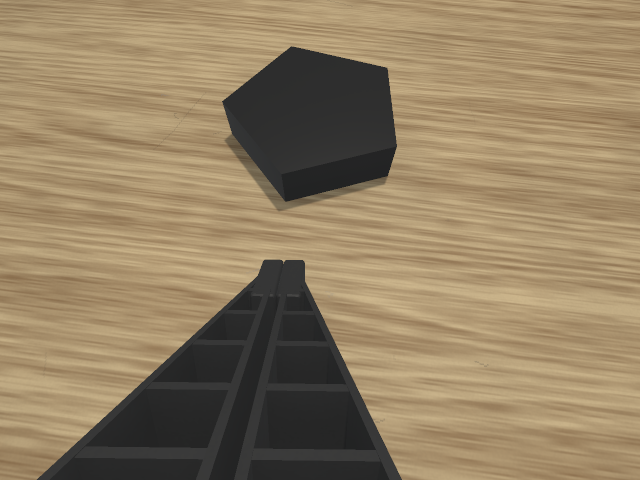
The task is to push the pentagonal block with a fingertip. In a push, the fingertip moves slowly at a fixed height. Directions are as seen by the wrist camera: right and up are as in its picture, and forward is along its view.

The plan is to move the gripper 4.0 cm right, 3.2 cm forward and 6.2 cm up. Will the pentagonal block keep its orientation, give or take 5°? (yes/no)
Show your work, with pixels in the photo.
The push goes from [284, 282] to [380, 136].
In the photo, it goes mostly up.
The center of mass is at [316, 119].
The push's line passes right of the center of mass.
Pushing up, right of the center of mass, turns it counterclockwise.
Answer: no

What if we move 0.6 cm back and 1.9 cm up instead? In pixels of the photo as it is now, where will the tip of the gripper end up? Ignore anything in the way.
[282, 228]

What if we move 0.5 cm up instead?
[284, 269]
